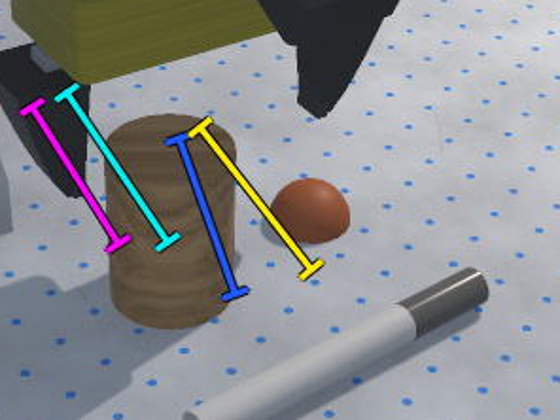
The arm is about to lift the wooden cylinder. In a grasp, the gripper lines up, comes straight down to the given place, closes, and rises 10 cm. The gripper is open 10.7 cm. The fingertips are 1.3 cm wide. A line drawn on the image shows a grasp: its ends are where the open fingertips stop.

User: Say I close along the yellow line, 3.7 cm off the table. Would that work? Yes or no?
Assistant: No
